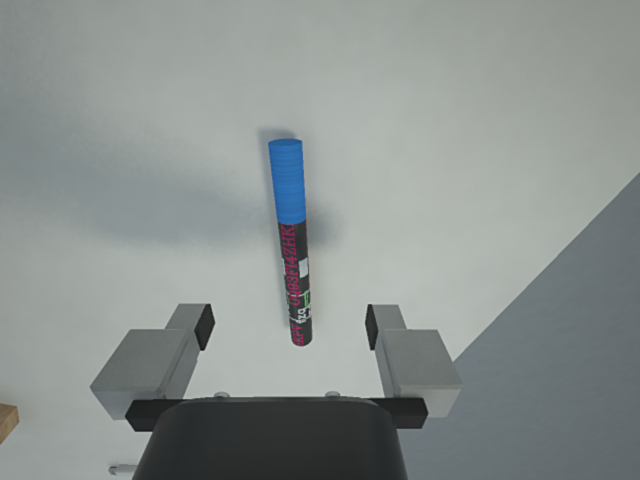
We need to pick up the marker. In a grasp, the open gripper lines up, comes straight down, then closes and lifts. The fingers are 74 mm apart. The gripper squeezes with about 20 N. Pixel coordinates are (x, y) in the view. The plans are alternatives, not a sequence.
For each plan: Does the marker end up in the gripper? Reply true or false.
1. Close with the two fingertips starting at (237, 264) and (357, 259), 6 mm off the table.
true
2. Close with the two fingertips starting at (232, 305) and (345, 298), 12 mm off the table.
false
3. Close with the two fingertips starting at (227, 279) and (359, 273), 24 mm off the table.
false
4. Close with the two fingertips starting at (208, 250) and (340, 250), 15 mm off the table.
false
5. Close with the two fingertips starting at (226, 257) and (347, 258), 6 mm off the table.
true
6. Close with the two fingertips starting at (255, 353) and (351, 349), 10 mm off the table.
false
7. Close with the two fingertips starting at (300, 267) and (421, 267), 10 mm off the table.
false
